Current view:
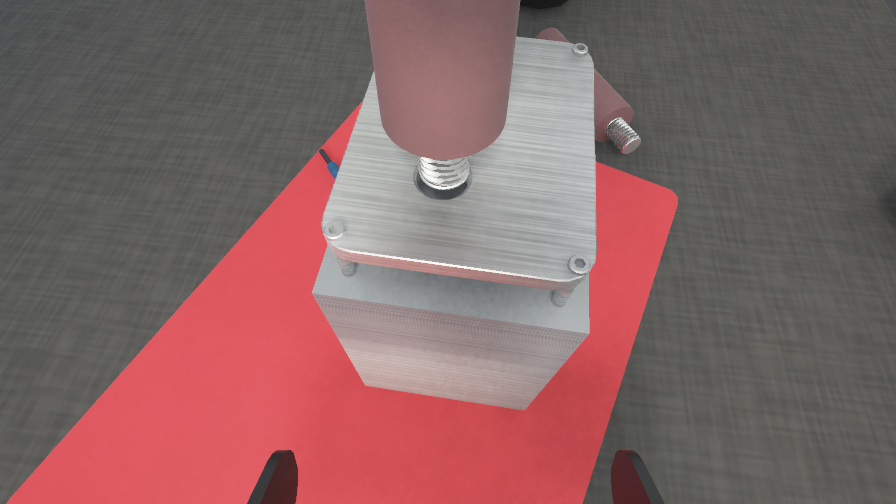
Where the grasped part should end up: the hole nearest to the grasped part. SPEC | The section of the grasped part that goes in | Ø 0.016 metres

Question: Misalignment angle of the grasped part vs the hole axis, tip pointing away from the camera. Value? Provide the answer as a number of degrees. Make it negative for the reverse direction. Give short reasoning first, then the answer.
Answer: Tip at (444, 171)
30 mm back along its center line: (443, 92)
If it were straight, that would be at (445, 91)
The difference has a component of 0.2 px closer to the camera
At about 2.72 px/mm, that's 0.2 / 2.72 = 0.1 mm
Its rear end leans asin(0.1 / 30) = 0° that way
Answer: 0

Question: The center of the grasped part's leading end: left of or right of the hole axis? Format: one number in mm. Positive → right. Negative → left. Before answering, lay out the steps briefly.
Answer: Tip at (444, 171), hole at (442, 176)
Gap along the axis ≈ 2.9 mm
Pushed straight in, it lands at (444, 177)
Its miss has a component of 1.3 px right
Scale that way ≈ 3.16 px/mm
Offset = 1.3 / 3.16 = 0.4 mm
Answer: 0.4
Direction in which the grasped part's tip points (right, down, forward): [0.00, 0.49, 0.87]
